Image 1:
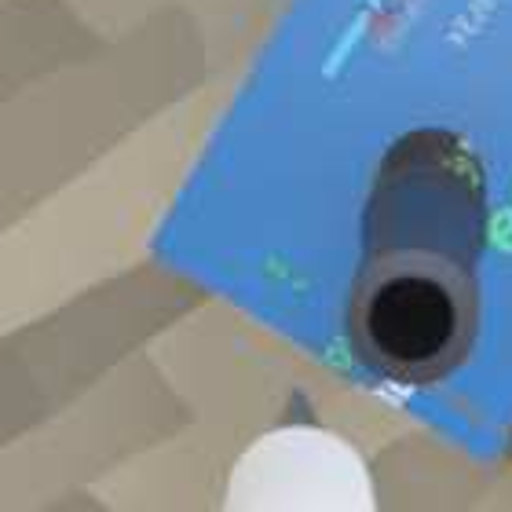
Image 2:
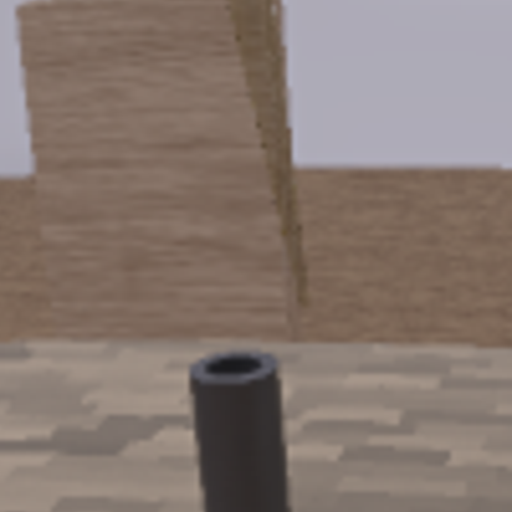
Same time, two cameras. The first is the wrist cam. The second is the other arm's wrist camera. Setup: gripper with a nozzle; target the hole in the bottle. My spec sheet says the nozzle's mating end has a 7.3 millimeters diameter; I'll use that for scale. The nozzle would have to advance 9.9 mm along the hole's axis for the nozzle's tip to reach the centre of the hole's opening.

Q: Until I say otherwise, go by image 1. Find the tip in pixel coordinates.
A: (297, 395)
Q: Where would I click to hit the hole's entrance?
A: (411, 318)
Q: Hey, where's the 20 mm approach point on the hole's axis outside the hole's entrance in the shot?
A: (406, 356)
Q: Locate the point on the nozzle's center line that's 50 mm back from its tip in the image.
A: (299, 484)
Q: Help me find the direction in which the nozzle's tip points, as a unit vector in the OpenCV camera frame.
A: [0.00, -0.25, 0.97]
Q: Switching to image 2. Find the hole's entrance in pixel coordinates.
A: (233, 366)
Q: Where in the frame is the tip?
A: (305, 305)
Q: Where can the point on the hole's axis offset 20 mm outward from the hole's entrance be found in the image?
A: (222, 233)
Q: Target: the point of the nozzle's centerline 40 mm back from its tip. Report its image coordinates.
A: (255, 24)
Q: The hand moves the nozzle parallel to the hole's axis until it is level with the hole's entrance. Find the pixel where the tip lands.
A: (309, 371)
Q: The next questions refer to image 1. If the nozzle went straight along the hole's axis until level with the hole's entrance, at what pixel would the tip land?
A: (304, 375)
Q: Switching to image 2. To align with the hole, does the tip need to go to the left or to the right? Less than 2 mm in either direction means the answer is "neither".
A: Left
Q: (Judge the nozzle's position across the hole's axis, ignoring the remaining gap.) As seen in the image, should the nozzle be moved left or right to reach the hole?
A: Left
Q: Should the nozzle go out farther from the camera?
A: Yes
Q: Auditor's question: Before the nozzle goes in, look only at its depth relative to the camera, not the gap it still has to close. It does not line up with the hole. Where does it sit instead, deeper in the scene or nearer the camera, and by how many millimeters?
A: Nearer the camera, 5 mm
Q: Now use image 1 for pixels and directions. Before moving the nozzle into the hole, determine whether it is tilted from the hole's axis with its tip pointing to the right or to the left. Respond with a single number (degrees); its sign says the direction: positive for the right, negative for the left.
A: -4
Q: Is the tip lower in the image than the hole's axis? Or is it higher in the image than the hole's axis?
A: Lower
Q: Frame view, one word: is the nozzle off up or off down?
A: down
